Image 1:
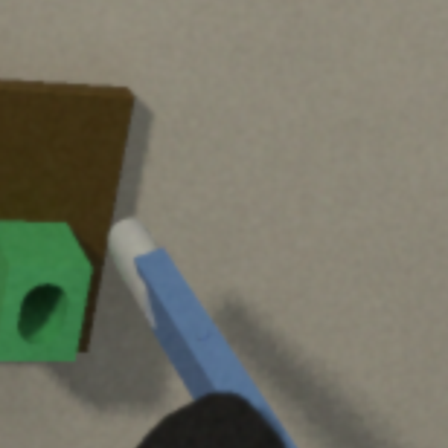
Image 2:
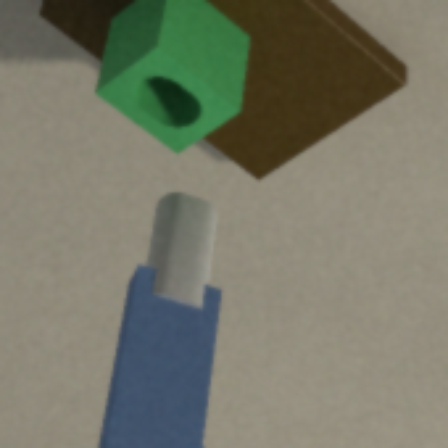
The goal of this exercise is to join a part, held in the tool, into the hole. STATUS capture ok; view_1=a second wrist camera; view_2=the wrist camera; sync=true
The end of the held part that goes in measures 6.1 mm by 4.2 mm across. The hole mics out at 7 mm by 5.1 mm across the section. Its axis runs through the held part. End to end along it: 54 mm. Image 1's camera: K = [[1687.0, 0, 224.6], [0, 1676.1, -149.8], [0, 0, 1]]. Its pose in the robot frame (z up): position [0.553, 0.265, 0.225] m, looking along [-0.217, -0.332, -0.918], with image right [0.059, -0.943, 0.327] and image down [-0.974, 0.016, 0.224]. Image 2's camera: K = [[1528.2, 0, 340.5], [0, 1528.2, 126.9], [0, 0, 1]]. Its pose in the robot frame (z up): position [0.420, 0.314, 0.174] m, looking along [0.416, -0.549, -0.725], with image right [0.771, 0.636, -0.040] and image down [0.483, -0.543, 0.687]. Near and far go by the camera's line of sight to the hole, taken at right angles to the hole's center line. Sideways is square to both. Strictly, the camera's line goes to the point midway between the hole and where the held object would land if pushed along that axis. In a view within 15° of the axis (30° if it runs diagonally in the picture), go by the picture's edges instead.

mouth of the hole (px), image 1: (42, 314)
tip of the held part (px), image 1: (129, 243)
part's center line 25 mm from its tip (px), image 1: (206, 365)
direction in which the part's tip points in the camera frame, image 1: [-0.33, -0.22, 0.92]
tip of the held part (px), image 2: (187, 209)
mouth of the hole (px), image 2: (167, 102)
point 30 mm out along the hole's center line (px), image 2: (122, 354)
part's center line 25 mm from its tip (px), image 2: (155, 418)
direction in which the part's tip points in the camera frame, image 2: [0.04, -0.69, 0.73]
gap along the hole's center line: 3 mm
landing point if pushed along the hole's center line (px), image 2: (190, 188)
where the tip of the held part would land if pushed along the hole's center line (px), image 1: (121, 232)
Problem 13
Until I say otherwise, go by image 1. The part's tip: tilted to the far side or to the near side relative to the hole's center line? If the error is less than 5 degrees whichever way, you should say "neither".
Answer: neither
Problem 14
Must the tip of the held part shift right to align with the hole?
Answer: no
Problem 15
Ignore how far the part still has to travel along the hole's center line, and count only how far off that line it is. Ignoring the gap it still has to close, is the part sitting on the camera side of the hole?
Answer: Yes
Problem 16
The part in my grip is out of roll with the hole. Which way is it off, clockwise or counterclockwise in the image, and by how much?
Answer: Counterclockwise, by 23°.
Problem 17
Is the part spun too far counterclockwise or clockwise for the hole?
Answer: Counterclockwise
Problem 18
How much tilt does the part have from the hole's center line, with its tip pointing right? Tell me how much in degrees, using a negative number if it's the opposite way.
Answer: 0
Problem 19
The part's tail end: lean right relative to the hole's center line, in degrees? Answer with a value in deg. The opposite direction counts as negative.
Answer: 0
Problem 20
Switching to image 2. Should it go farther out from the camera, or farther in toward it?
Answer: Farther in toward the camera, 11 mm.
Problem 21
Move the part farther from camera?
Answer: No
